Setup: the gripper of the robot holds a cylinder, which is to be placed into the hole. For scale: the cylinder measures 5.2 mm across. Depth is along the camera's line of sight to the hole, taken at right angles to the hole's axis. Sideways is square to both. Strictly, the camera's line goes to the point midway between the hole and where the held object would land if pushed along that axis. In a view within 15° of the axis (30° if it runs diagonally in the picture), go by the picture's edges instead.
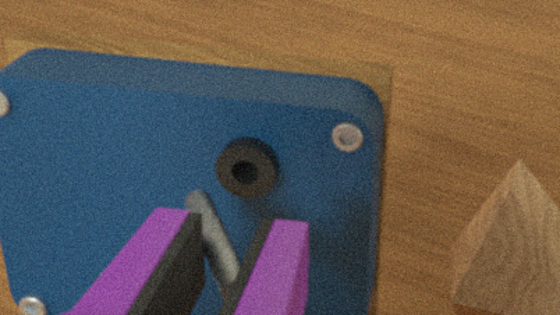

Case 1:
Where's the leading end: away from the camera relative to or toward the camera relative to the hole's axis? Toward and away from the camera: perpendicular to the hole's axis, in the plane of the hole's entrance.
away
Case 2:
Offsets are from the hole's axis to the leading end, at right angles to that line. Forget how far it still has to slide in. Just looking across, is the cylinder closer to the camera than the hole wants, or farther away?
farther away
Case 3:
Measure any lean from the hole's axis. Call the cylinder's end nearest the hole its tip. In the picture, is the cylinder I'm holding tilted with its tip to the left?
Yes
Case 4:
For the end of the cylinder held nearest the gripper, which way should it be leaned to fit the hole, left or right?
left
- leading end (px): [197, 201]
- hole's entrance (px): [244, 172]
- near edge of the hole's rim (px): [250, 162]
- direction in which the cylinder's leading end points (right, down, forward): [-0.46, -0.48, 0.75]
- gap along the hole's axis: 10.9 mm
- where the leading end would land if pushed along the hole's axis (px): [214, 173]
